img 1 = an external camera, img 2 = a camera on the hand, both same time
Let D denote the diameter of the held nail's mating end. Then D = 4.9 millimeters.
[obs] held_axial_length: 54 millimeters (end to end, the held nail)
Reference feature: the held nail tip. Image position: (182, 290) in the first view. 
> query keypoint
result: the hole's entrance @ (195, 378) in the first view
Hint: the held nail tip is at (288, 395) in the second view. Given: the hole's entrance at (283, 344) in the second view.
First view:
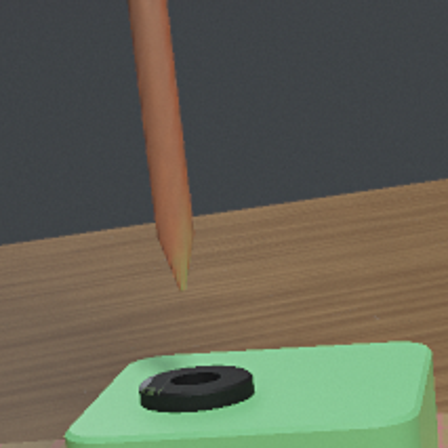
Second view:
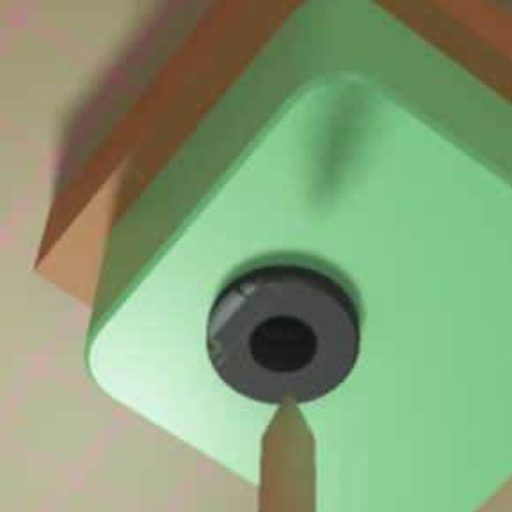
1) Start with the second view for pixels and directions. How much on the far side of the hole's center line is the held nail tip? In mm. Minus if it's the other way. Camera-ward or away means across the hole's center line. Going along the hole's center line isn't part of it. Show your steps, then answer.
The second view: tip at (288, 395), hole at (283, 344)
The first view: tip at (182, 290), hole at (195, 378)
Let g be the gap along the axis, d the offset away from the second view's camera, and s the offset to the right in the second view
s ≈ 0.6 mm
In the second view it looks 4.7 mm out along the axis: 0.55 g + 0.84 d = 4.7
In the first view it looks 11.7 mm out along the axis: 0.97 g - 0.21 d + 0.1 s = 11.7
Solving: g = 11.6 mm, d = -2.0 mm
Final answer: -2.0

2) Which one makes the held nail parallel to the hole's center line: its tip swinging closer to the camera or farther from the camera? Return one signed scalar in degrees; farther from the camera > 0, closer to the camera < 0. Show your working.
If it were straight, the held nail would be seen about 35° from end-on
It's seen about 35° from end-on
Its rear end leans 35 - 35 = 0°
Final answer: 0

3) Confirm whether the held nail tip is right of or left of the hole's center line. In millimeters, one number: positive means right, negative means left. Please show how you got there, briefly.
Tip at (288, 395), hole at (283, 344)
Gap along the axis ≈ 11.6 mm
Pushed straight in, it lands at (289, 327)
Its miss has a component of 5.9 px right
Scale that way ≈ 10.23 px/mm
Offset = 5.9 / 10.23 = 0.6 mm
Final answer: 0.6
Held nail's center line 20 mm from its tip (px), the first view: (163, 136)
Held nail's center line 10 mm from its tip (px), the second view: (287, 461)
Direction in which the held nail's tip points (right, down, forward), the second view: [-0.01, -0.49, 0.87]
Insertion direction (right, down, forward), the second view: [-0.01, -0.49, 0.87]
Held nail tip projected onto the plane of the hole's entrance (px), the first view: (193, 375)

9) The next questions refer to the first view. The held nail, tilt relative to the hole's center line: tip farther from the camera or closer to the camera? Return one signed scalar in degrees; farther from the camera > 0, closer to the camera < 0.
0
